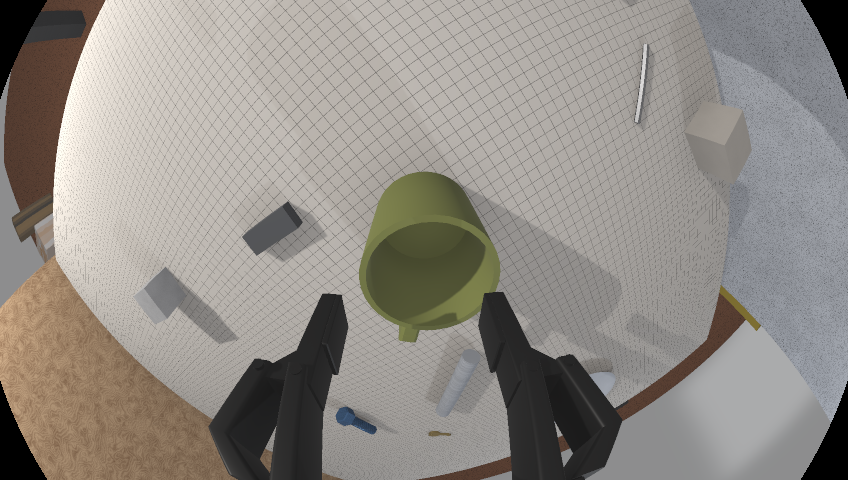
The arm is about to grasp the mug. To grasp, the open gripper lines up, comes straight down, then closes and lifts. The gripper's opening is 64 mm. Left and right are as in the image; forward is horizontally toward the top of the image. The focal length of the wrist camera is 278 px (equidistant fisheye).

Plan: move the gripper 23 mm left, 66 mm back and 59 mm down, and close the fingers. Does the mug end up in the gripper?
No

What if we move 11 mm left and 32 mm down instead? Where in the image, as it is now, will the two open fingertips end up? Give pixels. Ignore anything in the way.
[337, 272] and [450, 272]

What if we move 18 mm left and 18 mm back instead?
[319, 335] and [442, 336]
